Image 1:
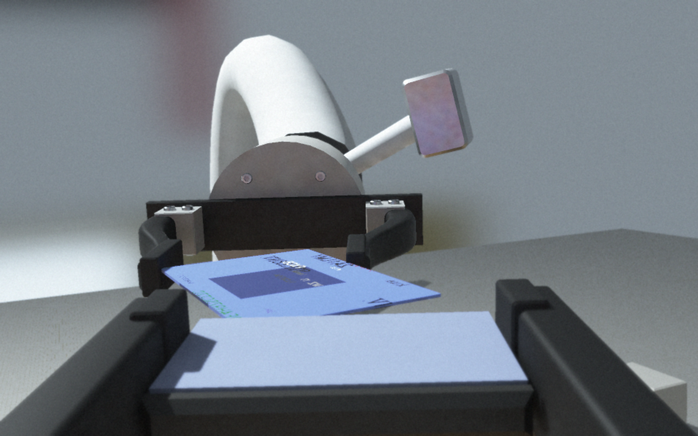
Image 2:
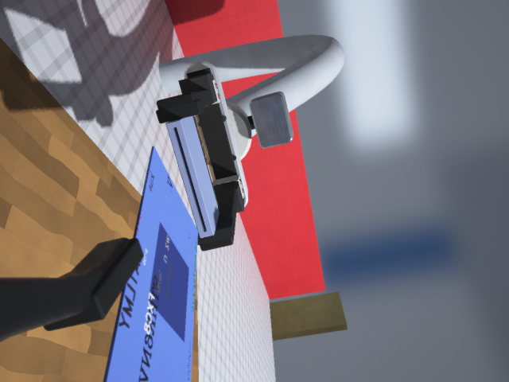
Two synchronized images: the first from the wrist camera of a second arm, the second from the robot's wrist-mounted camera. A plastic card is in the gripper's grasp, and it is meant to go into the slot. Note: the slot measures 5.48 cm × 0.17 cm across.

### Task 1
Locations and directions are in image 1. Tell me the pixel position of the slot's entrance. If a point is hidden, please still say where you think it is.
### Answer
[344, 331]
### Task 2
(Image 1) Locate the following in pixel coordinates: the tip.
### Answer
[349, 312]
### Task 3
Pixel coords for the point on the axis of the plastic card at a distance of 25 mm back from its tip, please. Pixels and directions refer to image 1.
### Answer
[307, 292]
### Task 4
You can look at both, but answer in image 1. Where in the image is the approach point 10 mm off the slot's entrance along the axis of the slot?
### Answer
[345, 316]
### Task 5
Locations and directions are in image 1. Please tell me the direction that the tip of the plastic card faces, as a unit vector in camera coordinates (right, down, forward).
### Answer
[0.47, 0.09, -0.88]
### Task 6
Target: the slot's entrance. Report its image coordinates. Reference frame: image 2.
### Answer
[190, 181]
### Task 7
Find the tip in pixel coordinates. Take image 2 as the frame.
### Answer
[177, 193]
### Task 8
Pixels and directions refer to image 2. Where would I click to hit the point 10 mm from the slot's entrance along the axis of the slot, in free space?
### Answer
[187, 186]
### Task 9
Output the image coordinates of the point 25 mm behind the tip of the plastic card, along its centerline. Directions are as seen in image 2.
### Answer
[172, 238]
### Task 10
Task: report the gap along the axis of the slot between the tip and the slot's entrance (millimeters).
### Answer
20
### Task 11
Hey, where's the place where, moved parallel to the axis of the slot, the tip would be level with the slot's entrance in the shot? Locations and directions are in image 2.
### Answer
[185, 181]
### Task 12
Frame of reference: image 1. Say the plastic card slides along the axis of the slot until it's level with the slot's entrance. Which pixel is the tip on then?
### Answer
[347, 342]
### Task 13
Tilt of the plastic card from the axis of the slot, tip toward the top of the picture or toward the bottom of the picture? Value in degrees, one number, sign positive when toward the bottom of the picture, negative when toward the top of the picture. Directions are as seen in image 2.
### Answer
-29
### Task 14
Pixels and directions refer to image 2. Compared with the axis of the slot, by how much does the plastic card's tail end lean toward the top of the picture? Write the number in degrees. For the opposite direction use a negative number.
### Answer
-29
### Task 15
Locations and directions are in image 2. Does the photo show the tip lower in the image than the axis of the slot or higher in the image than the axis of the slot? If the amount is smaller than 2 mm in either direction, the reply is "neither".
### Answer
neither
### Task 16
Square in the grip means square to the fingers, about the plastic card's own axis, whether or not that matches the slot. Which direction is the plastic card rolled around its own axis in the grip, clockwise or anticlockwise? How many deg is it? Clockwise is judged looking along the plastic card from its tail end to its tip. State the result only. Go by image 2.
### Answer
1° clockwise
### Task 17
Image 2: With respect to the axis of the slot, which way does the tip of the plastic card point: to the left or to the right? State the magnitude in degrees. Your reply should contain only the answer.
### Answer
4° left
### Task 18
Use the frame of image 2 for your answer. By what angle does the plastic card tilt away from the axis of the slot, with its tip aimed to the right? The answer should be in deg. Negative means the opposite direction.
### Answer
-4
